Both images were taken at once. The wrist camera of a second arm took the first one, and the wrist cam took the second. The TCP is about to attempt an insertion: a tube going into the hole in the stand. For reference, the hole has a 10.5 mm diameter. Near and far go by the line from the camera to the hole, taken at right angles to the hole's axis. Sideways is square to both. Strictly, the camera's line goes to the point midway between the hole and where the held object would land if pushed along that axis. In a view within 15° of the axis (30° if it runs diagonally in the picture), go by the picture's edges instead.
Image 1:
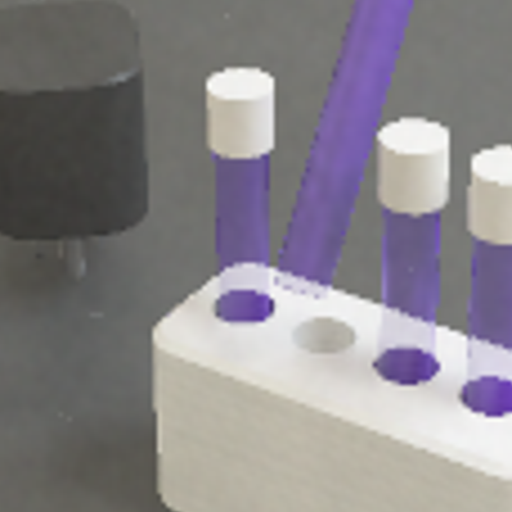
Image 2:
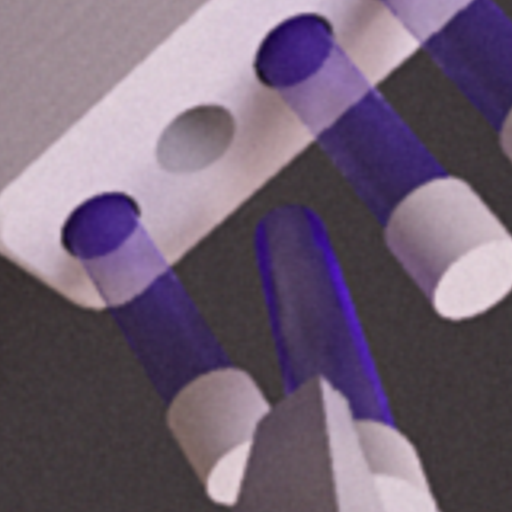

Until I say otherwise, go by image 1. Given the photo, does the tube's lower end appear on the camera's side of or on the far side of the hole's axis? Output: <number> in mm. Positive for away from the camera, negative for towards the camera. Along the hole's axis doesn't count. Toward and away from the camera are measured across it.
-8.0
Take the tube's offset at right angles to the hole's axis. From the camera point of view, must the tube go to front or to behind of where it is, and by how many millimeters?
To behind, 8.0 mm
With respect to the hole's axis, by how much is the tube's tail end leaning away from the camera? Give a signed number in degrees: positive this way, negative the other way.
31
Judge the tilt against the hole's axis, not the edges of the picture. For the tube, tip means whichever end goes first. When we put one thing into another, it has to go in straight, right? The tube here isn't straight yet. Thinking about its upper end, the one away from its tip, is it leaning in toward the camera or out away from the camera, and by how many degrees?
Out away from the camera, 31 degrees.
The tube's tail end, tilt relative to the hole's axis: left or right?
right
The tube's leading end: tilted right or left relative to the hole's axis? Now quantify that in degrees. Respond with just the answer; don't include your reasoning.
16° left
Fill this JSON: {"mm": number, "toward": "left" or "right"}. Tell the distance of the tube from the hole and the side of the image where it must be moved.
{"mm": 3.9, "toward": "right"}
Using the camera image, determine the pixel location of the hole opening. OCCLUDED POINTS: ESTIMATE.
[323, 335]
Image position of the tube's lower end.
[299, 292]
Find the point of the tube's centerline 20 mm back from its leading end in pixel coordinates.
[335, 166]
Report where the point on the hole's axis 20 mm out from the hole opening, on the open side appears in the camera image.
[324, 228]
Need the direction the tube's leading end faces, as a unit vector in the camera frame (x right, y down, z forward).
[-0.28, 0.96, 0.09]
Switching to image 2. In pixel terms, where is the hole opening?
[195, 139]
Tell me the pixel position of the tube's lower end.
[289, 237]
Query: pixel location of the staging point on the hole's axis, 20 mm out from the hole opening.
[272, 248]
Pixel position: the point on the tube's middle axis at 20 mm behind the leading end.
[306, 296]
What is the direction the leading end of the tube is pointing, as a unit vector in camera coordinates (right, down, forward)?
[0.00, -0.38, 0.93]
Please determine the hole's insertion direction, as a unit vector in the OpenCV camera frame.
[-0.40, -0.68, 0.61]
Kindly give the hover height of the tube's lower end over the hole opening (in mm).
13.4
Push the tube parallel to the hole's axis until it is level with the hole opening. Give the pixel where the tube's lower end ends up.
[239, 167]
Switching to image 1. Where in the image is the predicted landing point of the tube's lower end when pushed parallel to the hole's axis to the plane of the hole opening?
[299, 364]
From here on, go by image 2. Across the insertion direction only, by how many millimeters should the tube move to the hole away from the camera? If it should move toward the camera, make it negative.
-8.6 mm
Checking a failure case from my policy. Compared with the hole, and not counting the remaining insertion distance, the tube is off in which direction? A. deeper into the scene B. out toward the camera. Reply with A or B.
A
